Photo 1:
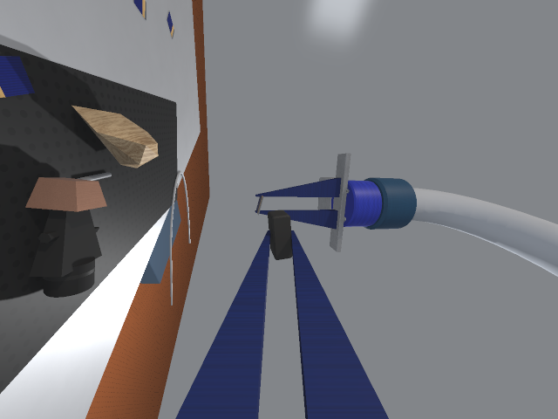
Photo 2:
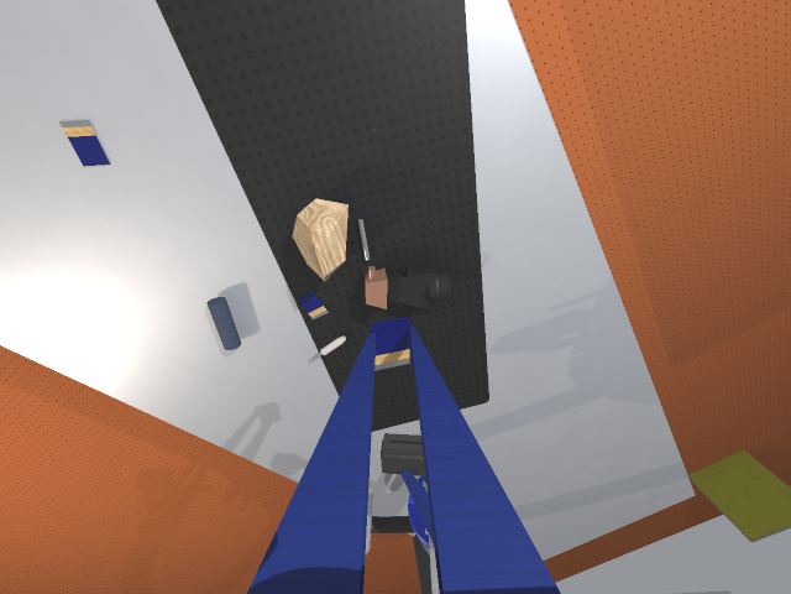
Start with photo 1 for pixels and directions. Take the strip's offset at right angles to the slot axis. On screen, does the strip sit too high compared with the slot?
Yes
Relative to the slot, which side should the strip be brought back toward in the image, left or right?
Right
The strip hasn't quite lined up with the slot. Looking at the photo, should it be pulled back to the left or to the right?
It should be pulled back to the right.
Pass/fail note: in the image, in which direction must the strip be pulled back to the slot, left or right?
Right
